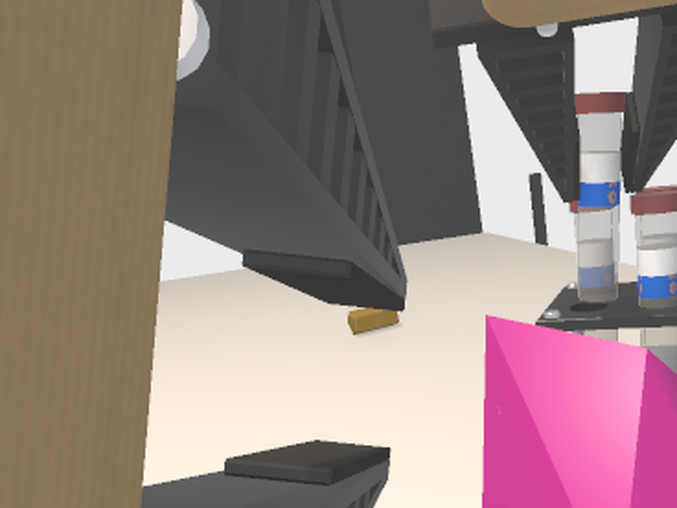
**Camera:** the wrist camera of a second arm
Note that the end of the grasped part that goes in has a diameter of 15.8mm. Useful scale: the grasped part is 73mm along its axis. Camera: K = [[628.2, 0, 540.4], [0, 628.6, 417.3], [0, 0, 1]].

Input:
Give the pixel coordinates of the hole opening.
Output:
(588, 306)

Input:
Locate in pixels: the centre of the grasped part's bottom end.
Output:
(597, 298)

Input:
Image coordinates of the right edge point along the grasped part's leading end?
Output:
(615, 298)

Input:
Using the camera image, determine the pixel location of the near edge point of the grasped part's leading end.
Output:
(598, 303)

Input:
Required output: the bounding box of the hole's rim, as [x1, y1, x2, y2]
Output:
[568, 301, 609, 311]

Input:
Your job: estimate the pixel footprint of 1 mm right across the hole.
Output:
2.5

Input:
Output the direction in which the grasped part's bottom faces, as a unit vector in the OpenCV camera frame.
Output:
[0.03, 0.90, 0.44]

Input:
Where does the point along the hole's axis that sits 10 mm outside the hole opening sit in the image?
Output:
(586, 281)

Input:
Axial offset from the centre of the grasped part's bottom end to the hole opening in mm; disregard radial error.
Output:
2.8 mm

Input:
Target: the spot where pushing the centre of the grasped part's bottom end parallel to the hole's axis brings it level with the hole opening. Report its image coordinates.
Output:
(598, 305)

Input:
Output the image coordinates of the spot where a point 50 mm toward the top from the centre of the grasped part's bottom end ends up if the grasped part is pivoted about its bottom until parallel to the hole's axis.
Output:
(588, 164)

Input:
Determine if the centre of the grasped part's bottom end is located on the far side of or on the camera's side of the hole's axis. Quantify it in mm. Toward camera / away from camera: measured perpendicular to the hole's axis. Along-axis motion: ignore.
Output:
Hard to tell from this view: probably between 11.0 mm to the camera's side and 3.0 mm to the far side. I'd look again from closer, or from another side.

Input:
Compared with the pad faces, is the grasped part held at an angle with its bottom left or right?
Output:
left
